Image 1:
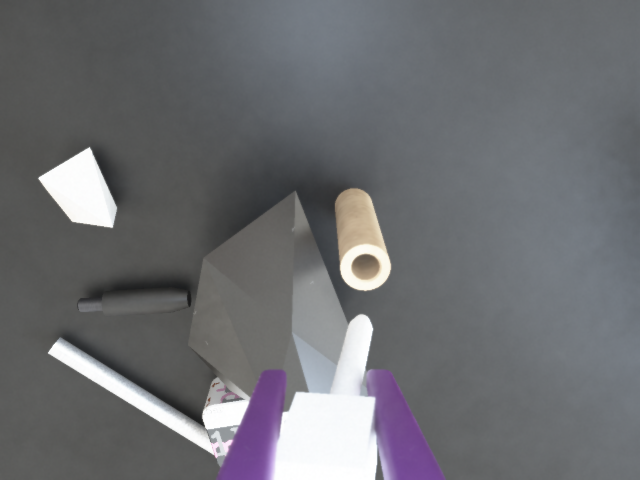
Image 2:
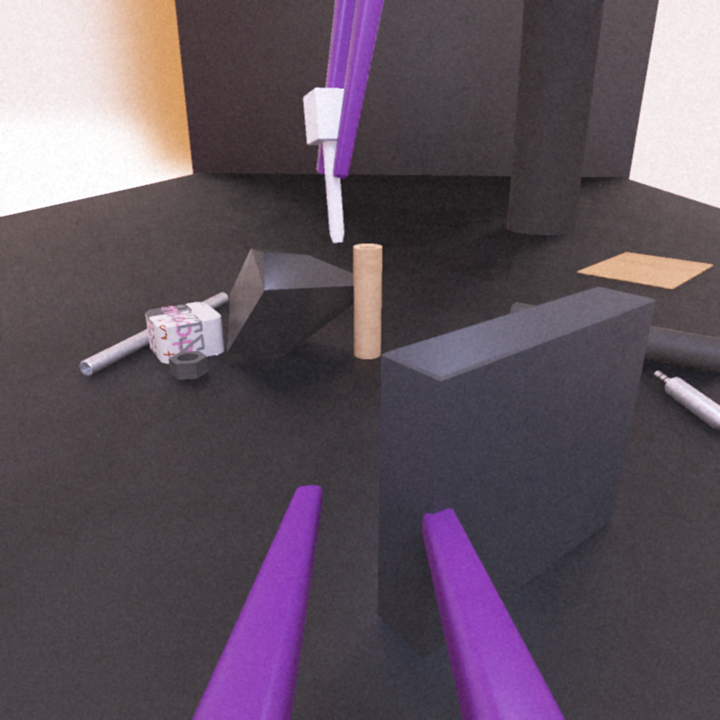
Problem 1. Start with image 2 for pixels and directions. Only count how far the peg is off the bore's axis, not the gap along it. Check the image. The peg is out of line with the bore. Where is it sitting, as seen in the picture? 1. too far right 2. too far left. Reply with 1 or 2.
2
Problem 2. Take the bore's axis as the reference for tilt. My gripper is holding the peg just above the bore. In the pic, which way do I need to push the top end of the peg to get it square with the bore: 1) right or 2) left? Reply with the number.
1
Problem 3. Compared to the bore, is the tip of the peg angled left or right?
Right.
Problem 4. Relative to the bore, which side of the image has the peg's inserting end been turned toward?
Right
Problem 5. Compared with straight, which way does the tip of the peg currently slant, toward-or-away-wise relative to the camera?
Toward the camera
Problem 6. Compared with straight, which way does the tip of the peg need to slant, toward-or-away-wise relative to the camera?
Away from the camera
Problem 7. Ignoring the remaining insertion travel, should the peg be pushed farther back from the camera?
Yes.
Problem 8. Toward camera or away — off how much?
4.5 mm toward the camera.
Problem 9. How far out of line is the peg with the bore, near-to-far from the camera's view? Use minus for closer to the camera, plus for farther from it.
-4.5 mm
